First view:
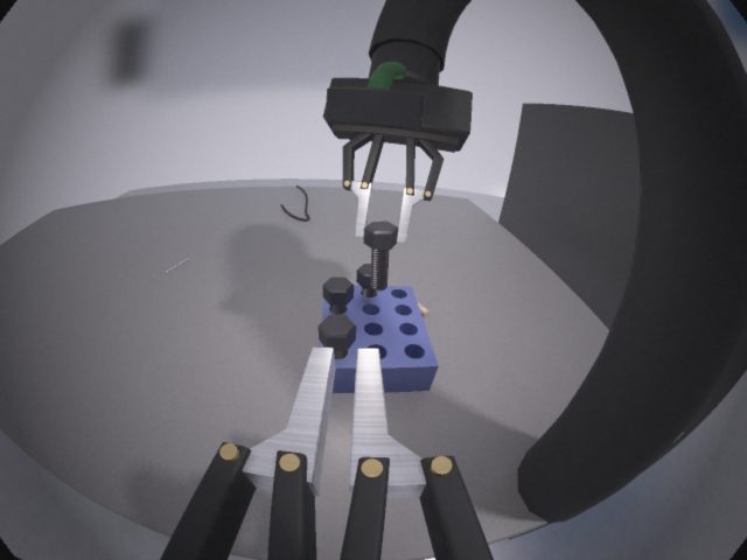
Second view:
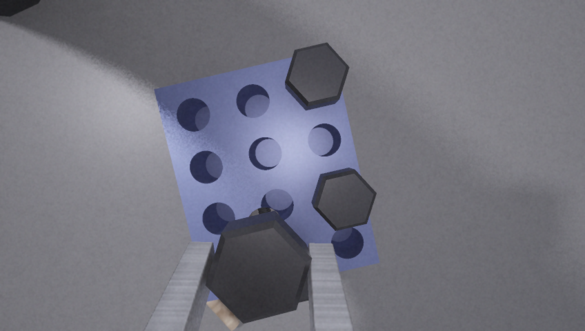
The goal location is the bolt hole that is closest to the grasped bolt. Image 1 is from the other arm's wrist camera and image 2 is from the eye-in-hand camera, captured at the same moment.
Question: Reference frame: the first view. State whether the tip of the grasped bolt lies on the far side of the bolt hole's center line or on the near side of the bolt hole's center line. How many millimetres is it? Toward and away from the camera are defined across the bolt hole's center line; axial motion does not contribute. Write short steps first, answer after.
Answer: Leading end at (379, 286), bolt hole at (371, 309)
Gap along the axis ≈ 25.0 mm
Pushed straight in, it lands at (376, 307)
Its miss has a component of 2.3 px to the far side
Scale that way ≈ 0.62 px/mm
Offset = 2.3 / 0.62 = 3.7 mm
Final answer: 3.7 mm to the far side
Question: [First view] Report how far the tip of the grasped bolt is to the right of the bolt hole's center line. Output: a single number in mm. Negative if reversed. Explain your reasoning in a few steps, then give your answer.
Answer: Leading end at (379, 286), bolt hole at (371, 309)
Gap along the axis ≈ 25.0 mm
Pushed straight in, it lands at (376, 307)
Its miss has a component of 5.1 px right
Scale that way ≈ 1.03 px/mm
Offset = 5.1 / 1.03 = 5.0 mm
Final answer: 5.0
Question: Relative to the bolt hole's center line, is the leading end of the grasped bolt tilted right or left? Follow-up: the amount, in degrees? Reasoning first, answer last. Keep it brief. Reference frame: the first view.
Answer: Leading end at (379, 286)
50 mm back along its center line: (380, 237)
If it were straight, that would be at (384, 237)
The difference has a component of 3.8 px left
At about 1.19 px/mm, that's 3.8 / 1.19 = 3.2 mm
Its tail end leans asin(3.2 / 50) = 4° that way, so its leading end points right
Final answer: 4° right
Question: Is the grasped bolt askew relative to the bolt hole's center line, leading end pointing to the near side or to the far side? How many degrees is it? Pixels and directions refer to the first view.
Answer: 1° to the far side
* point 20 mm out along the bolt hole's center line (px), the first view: (372, 292)
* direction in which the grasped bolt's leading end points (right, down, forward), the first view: [-0.02, 0.84, 0.54]
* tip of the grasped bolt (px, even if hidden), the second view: (264, 223)
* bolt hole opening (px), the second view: (277, 205)
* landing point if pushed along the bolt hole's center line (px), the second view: (268, 212)
